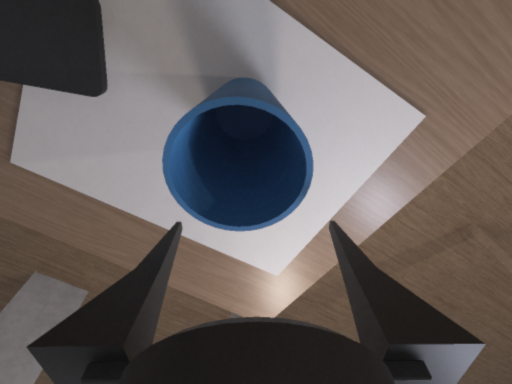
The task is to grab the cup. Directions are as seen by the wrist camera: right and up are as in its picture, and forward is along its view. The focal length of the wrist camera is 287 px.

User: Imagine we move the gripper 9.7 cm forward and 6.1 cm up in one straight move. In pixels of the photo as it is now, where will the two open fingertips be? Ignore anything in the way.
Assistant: [209, 144] and [300, 144]

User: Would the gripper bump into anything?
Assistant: Yes.

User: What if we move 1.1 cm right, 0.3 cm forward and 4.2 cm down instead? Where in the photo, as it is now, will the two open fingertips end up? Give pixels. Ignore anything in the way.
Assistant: [201, 297] and [346, 296]

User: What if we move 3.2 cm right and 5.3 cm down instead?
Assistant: [238, 319] and [385, 318]
